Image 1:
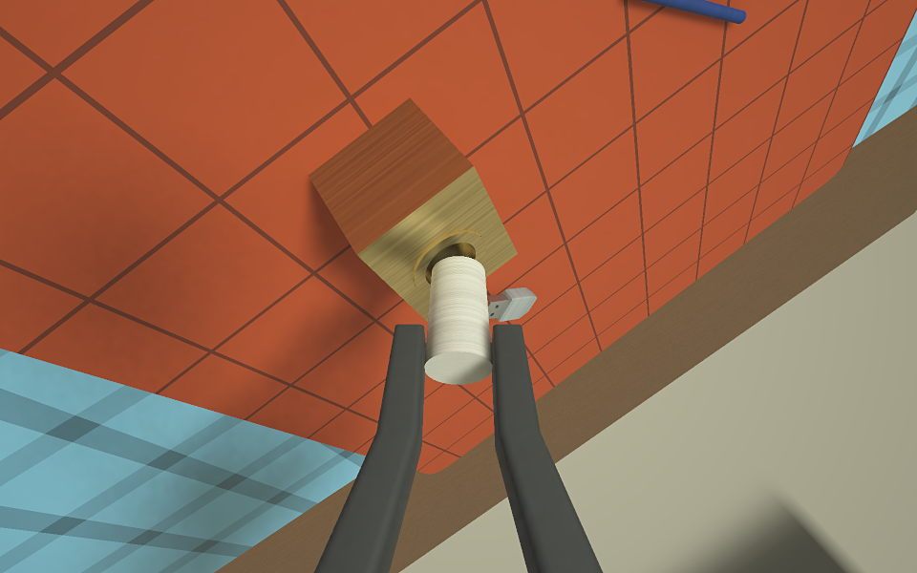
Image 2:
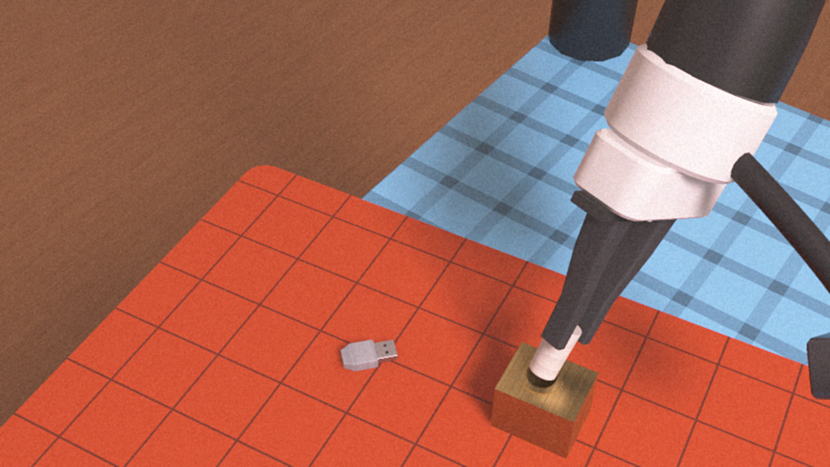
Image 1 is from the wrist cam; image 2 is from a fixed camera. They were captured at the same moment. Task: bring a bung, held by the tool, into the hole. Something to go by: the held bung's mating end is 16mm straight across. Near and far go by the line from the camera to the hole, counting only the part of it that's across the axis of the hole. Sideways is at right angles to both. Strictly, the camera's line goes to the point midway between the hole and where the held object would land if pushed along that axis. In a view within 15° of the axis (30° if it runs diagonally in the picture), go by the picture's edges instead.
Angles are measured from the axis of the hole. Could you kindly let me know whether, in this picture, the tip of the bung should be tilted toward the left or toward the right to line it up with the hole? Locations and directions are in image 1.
The tip should be tilted toward the left.
